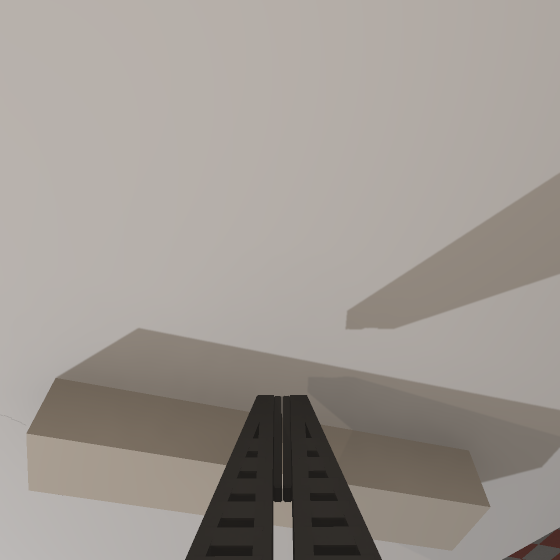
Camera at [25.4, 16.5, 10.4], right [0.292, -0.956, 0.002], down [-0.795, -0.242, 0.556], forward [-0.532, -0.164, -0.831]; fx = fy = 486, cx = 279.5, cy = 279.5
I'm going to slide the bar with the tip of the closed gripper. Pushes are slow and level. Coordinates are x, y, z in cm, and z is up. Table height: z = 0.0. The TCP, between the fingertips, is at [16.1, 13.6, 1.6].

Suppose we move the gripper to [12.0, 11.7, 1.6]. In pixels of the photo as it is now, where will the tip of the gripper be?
[301, 500]

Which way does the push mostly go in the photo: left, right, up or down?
down

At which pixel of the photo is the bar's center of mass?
[264, 469]

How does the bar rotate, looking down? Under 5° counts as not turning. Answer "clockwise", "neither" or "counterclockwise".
clockwise

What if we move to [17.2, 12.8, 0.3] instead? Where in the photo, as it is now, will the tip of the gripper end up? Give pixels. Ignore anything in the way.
[320, 345]
